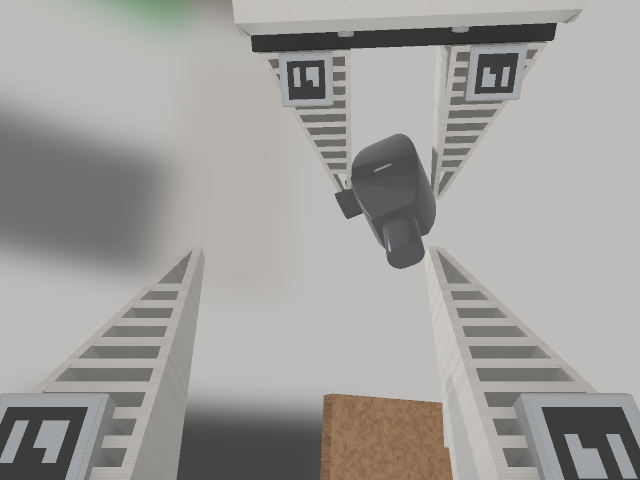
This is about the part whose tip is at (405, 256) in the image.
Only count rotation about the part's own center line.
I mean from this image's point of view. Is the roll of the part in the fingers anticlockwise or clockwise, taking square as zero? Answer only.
anticlockwise
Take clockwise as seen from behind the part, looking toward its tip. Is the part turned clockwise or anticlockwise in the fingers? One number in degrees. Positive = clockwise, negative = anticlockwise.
24
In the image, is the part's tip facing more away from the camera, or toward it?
toward
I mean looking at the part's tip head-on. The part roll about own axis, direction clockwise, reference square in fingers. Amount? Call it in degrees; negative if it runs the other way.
-24
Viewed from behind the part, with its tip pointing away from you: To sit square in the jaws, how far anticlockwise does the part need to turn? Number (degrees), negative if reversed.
24
